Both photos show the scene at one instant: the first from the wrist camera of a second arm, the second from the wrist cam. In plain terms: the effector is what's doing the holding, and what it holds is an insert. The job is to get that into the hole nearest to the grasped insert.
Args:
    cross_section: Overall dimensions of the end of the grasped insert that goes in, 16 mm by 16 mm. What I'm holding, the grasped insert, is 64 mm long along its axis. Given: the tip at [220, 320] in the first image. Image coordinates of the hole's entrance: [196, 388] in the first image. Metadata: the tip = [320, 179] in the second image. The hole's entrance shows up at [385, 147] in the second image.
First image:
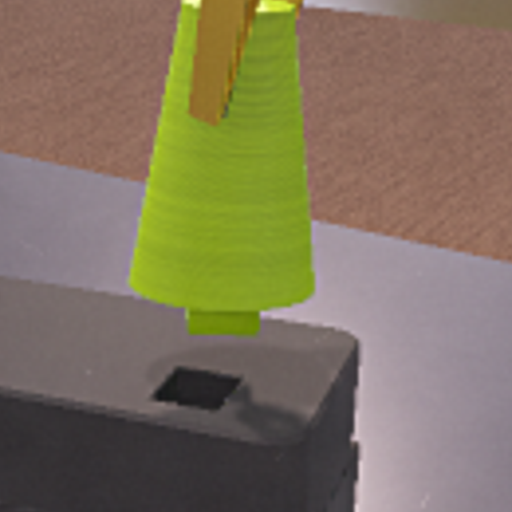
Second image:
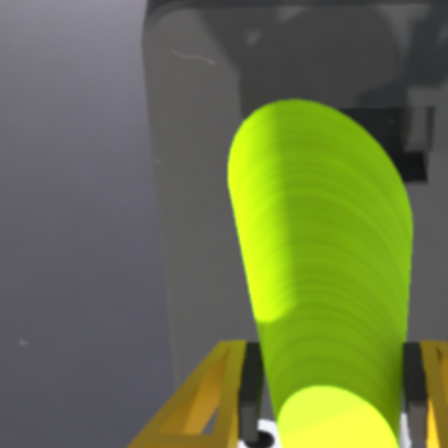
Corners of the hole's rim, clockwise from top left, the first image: [177, 366], [242, 377], [217, 411], [149, 398]
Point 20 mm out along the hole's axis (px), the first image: [194, 304]
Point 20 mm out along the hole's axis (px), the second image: [396, 213]
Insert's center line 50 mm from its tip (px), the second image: [333, 371]
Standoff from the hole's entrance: 11.3 mm
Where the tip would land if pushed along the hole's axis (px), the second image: [317, 142]
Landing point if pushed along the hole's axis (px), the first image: [220, 365]
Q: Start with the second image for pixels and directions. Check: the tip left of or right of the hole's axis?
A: Left
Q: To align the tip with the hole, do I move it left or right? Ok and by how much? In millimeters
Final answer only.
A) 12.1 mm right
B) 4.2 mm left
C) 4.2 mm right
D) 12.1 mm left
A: A
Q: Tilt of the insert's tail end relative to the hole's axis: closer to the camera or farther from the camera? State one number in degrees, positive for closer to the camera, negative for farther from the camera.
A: 4
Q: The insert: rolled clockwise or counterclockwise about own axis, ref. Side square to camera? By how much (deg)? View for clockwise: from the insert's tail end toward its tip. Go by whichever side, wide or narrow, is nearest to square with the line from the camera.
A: Counterclockwise, 21 degrees
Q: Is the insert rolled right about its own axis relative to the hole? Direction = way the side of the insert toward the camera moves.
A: No
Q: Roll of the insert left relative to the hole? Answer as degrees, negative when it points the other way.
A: 24
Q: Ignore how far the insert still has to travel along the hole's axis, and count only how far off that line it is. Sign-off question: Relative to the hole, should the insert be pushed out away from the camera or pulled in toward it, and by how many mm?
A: Out away from the camera, 2.8 mm
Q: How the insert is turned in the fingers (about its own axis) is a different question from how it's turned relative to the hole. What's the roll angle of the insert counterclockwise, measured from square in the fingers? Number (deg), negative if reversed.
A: 24
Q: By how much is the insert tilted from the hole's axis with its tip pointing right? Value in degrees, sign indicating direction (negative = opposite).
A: 0
